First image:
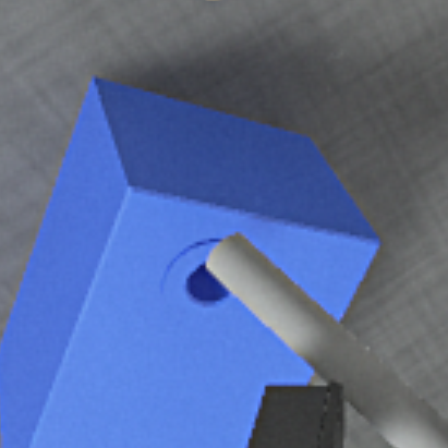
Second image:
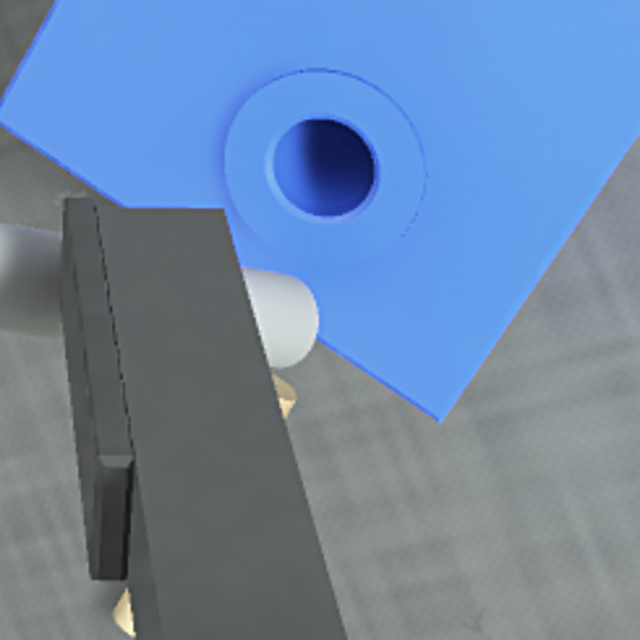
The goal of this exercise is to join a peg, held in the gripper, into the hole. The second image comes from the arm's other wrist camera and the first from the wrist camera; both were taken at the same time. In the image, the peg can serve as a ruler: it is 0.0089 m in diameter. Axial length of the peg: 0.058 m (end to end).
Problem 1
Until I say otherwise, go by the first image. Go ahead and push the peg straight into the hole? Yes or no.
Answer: No. Swing the peg's rear end 21 degrees left and 23 degrees toward the camera, pivoting on its tip. Shift the peg 4.3 mm left and 12.6 mm away from the camera. Then guide it straight in.
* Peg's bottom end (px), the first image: [225, 252]
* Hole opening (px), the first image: [213, 283]
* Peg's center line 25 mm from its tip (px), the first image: [321, 341]
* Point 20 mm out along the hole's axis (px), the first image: [239, 348]
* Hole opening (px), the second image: [321, 168]
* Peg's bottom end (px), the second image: [279, 320]
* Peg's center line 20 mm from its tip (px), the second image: [141, 298]
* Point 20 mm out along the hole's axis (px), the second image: [273, 215]
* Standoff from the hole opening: 8.8 mm
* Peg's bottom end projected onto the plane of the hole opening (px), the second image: [300, 295]
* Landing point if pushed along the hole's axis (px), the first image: [214, 226]

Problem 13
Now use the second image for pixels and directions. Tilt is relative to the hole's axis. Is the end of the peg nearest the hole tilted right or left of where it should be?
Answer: right
